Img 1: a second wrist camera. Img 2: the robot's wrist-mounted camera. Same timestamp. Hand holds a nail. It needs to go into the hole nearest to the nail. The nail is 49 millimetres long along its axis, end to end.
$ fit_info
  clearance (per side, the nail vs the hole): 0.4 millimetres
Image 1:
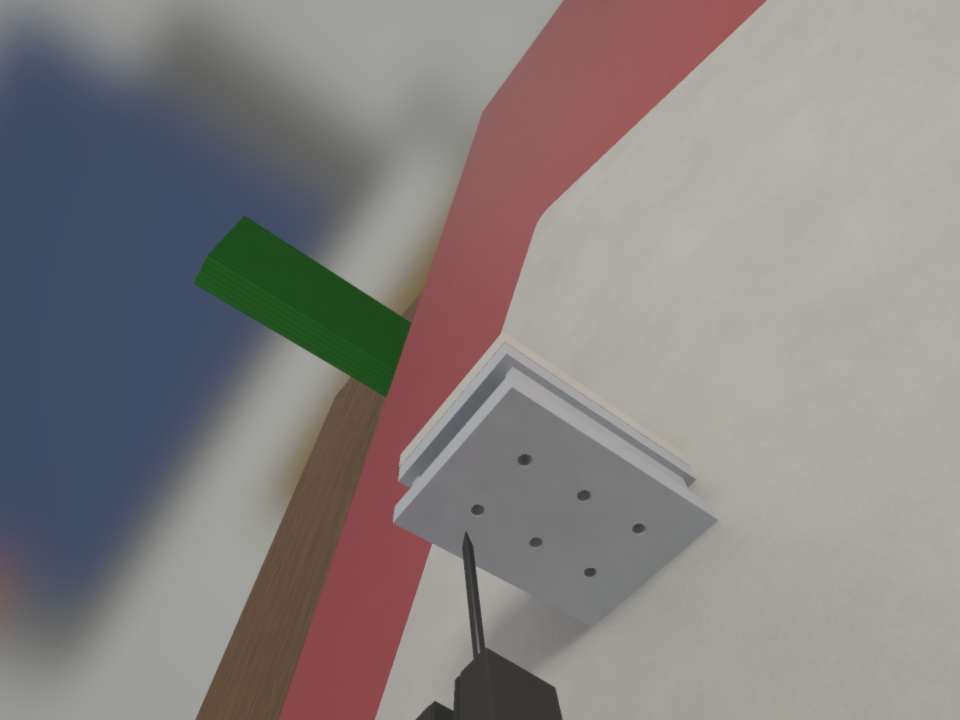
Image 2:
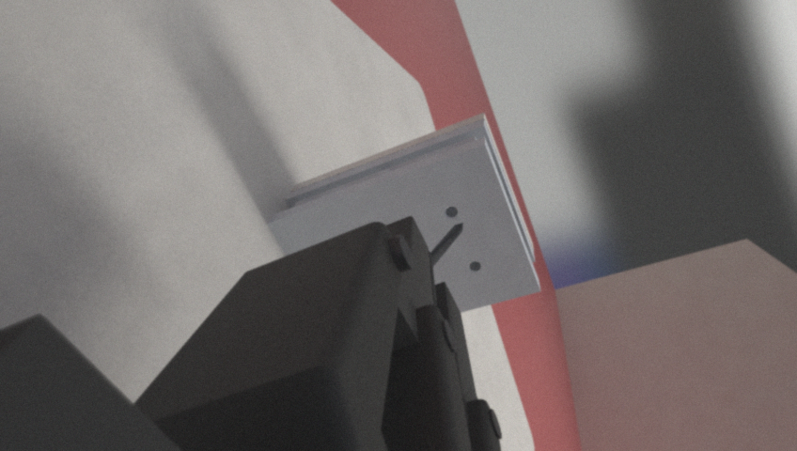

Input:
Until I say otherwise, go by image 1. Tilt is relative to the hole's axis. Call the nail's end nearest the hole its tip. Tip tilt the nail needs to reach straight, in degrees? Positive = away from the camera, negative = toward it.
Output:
+16.9°

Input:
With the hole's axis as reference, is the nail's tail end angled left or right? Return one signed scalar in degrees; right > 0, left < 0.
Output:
4.3

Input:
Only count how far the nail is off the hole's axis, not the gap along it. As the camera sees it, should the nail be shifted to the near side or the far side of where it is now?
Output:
the far side

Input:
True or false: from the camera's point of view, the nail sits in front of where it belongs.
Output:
True
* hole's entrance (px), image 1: [477, 510]
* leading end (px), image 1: [466, 531]
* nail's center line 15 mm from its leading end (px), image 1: [472, 592]
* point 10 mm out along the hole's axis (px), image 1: [478, 539]
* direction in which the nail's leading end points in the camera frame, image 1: [-0.11, -0.70, 0.70]
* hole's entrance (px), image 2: [451, 212]
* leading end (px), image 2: [462, 223]
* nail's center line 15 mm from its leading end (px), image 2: [442, 246]
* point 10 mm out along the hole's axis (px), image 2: [450, 229]
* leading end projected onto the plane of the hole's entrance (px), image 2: [463, 207]
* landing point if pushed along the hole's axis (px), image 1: [465, 505]

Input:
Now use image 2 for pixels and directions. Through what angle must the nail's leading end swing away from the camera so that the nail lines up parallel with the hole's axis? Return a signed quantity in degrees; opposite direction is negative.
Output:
-4.1
